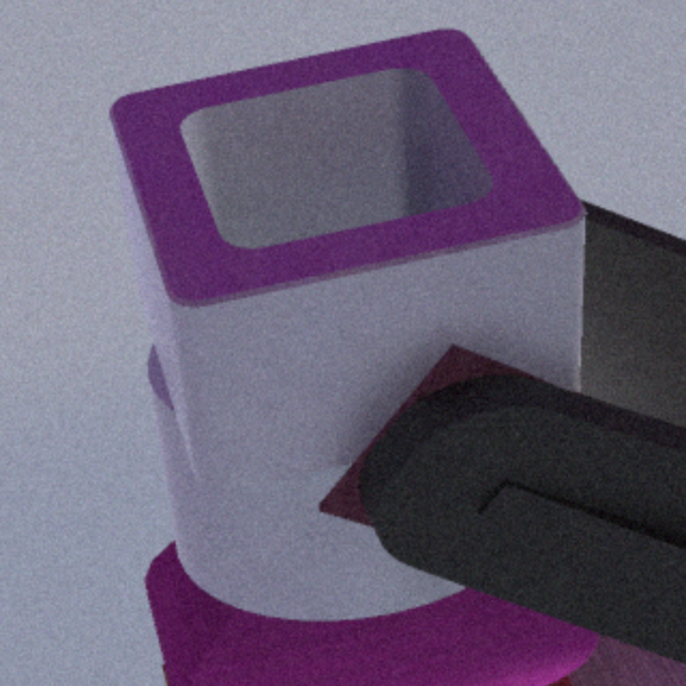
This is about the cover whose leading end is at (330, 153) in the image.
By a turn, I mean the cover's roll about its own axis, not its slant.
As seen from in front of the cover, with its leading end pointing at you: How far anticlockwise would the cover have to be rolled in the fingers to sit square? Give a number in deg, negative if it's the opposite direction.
4

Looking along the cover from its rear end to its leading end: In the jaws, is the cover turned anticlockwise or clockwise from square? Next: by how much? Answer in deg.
4° anticlockwise

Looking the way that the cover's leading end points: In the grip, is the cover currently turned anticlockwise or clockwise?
Anticlockwise

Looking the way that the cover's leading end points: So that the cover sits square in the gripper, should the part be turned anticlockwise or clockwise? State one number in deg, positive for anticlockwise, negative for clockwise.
-4
